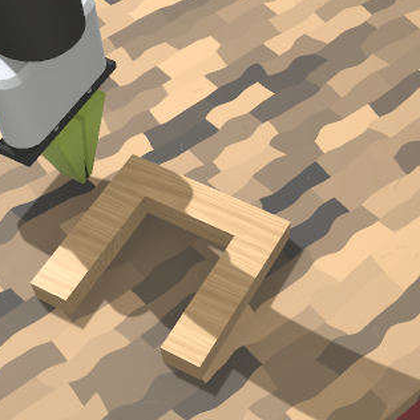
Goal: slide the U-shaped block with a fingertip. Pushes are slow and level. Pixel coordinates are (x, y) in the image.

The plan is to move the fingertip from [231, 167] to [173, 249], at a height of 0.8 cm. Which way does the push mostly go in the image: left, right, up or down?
down

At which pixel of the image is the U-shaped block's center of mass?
[172, 248]

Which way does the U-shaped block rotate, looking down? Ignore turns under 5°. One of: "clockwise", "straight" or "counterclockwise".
straight
